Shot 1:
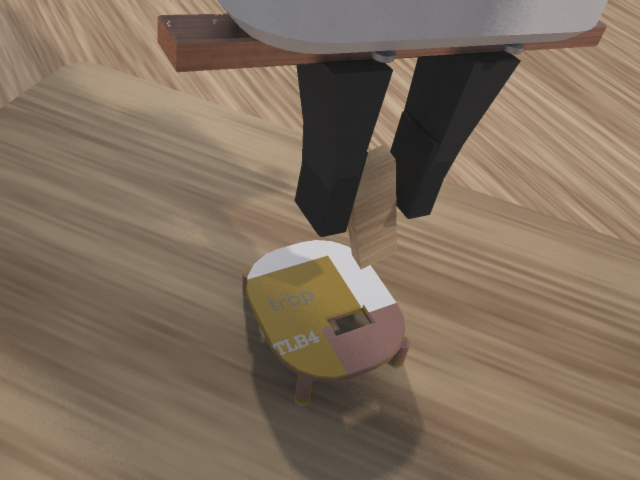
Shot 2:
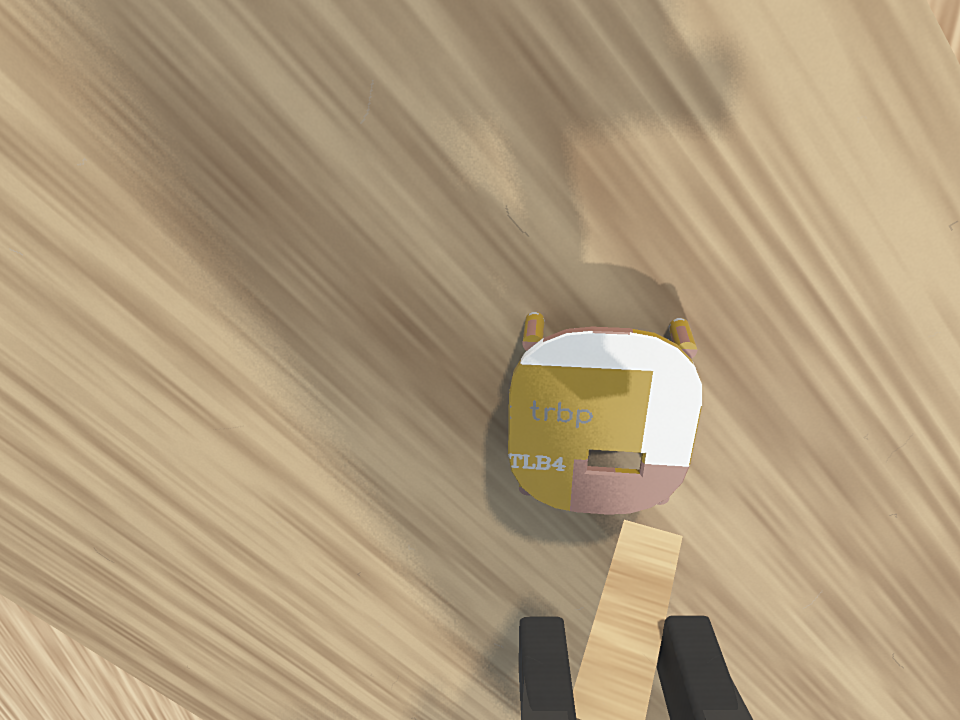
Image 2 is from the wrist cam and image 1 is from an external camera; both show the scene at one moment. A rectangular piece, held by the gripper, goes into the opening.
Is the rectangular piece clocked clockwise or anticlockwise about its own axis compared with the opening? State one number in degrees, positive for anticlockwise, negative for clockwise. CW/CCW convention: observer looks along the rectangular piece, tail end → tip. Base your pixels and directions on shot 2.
0

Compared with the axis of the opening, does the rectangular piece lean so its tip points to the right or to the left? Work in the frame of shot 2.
right

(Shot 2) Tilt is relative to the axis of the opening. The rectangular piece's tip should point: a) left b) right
a

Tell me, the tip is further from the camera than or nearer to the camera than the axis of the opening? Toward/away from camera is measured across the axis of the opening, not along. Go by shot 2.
nearer

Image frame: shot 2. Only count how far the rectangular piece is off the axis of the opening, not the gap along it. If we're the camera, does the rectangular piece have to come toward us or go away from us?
away from us

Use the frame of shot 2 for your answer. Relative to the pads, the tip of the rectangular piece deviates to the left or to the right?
right

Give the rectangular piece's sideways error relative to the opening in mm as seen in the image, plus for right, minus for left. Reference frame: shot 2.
+6.5 mm

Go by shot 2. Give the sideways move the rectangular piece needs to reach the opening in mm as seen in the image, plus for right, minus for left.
-6.5 mm

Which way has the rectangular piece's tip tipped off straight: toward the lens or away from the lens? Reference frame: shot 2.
Toward the lens, by 2°.

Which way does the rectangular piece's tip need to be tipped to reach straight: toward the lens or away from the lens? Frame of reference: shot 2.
Away from the lens, by 2°.
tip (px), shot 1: [374, 253]
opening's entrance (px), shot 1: [349, 320]
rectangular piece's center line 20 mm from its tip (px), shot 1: [371, 218]
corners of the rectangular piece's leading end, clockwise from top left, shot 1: [351, 255], [387, 237], [397, 251], [361, 269]
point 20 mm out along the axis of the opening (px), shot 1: [358, 282]
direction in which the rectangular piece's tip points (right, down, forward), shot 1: [0.11, 0.52, 0.85]
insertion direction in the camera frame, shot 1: [-0.10, 0.69, 0.72]
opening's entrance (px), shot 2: [614, 463]
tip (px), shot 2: [651, 536]
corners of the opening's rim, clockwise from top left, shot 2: [588, 451], [643, 454], [640, 475], [586, 472]
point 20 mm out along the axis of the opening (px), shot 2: [620, 518]
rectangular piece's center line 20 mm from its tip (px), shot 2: [632, 612]
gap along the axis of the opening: 28.0 mm
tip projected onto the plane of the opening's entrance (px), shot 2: [639, 455]
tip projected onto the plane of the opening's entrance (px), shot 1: [361, 308]
